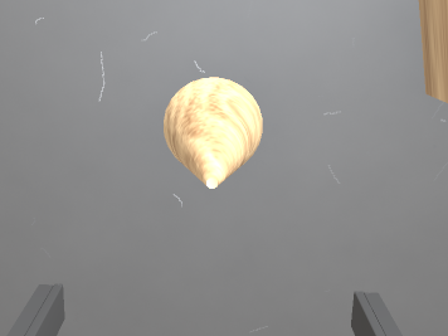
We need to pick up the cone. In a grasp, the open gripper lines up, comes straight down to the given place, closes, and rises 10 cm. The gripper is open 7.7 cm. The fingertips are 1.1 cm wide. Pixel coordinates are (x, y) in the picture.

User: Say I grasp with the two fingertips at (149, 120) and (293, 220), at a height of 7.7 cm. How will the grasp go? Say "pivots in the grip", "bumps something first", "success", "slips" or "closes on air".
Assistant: success
